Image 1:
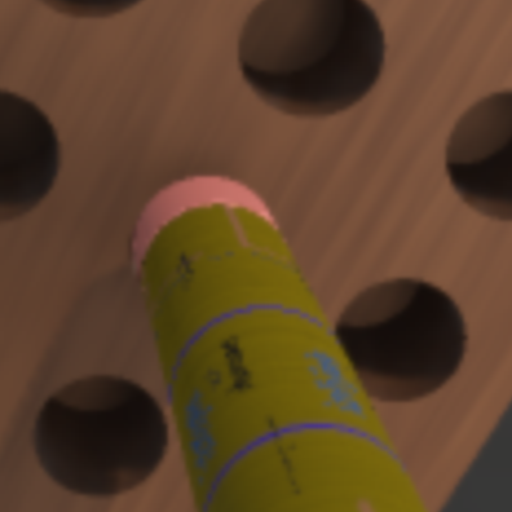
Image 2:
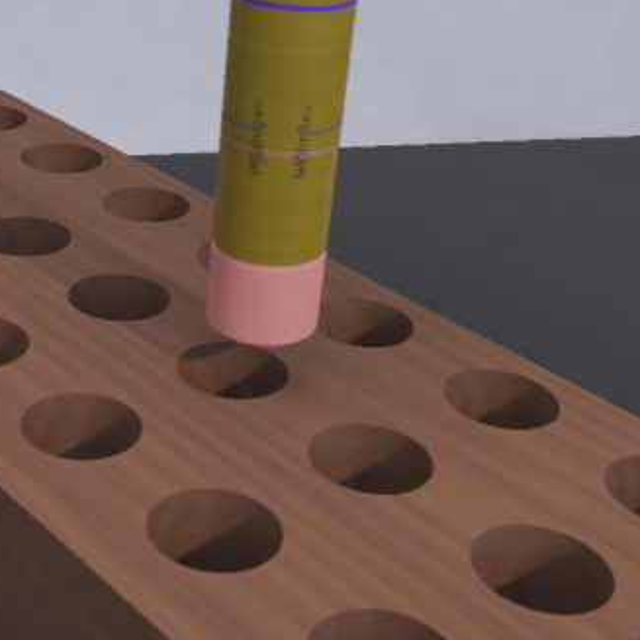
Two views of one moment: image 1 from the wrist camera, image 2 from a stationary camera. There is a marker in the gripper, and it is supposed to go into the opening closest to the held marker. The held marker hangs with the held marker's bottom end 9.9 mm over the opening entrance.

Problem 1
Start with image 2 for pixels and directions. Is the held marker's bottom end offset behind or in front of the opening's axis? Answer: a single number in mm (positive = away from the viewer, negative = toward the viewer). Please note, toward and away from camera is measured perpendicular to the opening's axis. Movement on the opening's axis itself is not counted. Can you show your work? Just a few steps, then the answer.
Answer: Image 2: leading end at (260, 321), opening at (232, 369)
Image 1: leading end at (203, 241), opening at (201, 248)
Let g be the gap along the axis, d the offset away from image 2's camera, and s the offset to the right in image 2
s ≈ 3.9 mm
In image 2 it looks 8.2 mm out along the axis: 0.87 g + 0.5 d = 8.2
In image 1 it looks 0.6 mm across the axis (right is positive): -1.0 d - 0.05 s = 0.6
Solving: g = 9.9 mm, d = -0.8 mm
Answer: -0.8
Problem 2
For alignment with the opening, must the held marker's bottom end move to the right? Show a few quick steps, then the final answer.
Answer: Leading end at (260, 321), opening at (232, 369)
Gap along the axis ≈ 9.9 mm
Pushed straight in, it lands at (255, 374)
Its miss has a component of 23.2 px to the right
Scale that way ≈ 5.99 px/mm
Offset = 23.2 / 5.99 = 3.9 mm
Answer: No
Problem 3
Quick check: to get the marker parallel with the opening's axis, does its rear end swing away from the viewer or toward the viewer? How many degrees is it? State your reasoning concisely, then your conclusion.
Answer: Leading end at (260, 321)
30 mm back along its center line: (278, 151)
If it were straight, that would be at (279, 149)
The difference has a component of 1.7 px toward the viewer
At about 2.28 px/mm, that's 1.7 / 2.28 = 0.7 mm
Its rear end leans asin(0.7 / 30) = 1° that way, so its leading end points away from the viewer
Answer: Away, 1°
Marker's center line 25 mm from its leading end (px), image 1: (226, 300)
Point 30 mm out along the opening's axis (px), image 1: (221, 318)
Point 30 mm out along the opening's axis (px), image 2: (248, 204)
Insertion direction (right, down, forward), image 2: [-0.05, 0.89, 0.44]
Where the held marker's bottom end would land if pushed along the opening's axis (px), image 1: (197, 220)
